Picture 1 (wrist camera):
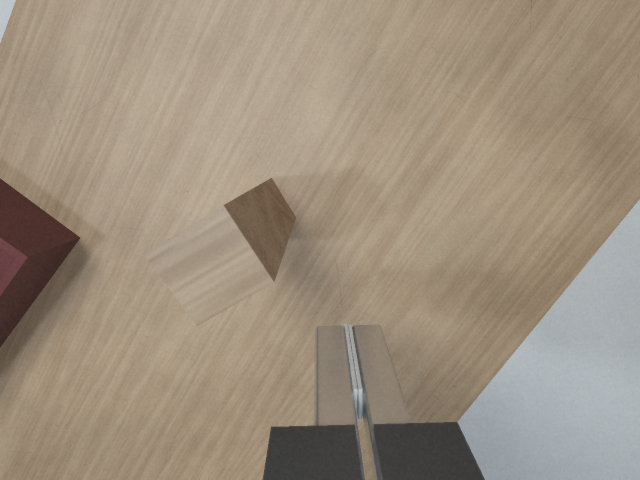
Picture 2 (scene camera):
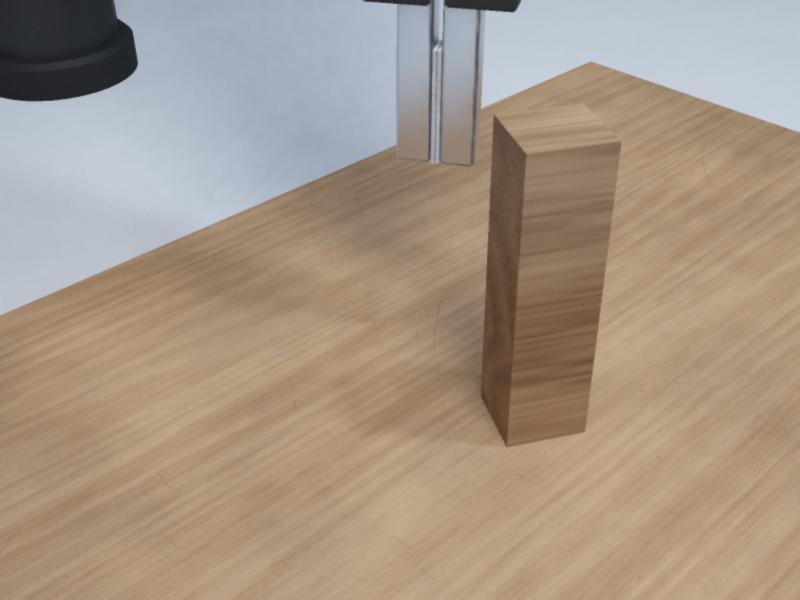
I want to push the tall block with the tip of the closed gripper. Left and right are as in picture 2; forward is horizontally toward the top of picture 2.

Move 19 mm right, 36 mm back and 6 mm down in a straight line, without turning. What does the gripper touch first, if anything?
The tall block
